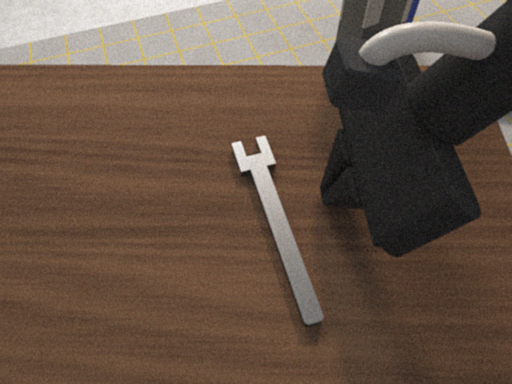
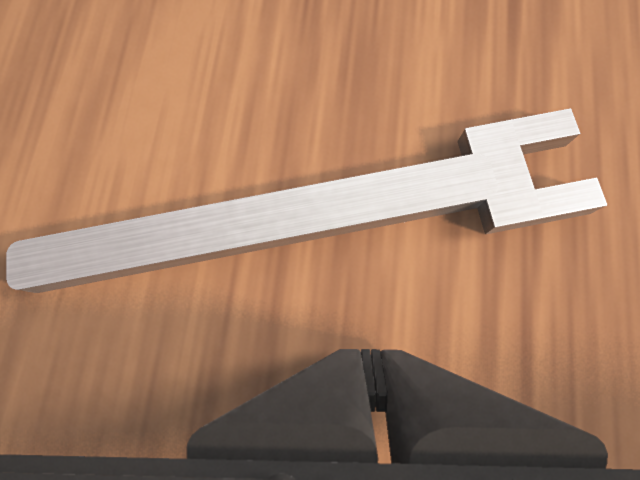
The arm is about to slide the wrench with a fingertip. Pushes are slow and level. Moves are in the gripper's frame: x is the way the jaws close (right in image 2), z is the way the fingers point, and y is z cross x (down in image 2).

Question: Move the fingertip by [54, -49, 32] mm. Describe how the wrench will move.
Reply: It slides, and turns counterclockwise by about 15° (seen from above).

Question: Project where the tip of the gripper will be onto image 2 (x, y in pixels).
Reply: [559, 148]

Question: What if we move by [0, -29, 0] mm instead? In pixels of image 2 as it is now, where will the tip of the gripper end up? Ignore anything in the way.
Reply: [374, 251]
